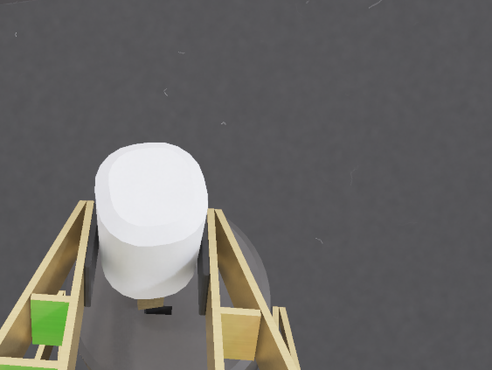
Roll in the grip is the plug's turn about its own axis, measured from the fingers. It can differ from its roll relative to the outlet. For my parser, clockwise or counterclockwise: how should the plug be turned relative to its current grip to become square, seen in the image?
clockwise

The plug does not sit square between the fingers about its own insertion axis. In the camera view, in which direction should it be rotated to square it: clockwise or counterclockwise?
Clockwise

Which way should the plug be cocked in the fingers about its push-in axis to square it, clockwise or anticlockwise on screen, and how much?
clockwise, 12°

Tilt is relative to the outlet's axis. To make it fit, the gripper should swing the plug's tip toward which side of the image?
Right

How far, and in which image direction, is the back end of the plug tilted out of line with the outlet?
5° to the right

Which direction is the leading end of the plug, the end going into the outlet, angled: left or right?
left

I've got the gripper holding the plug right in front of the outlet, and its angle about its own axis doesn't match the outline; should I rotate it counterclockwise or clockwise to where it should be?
Rotate it 12° clockwise.

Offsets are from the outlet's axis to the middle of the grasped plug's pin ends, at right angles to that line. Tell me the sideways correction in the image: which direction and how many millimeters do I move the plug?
Right, 3.1 mm

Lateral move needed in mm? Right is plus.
3.1 mm

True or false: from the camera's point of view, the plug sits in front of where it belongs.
False

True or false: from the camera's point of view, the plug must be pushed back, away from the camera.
False

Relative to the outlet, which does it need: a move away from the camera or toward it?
toward
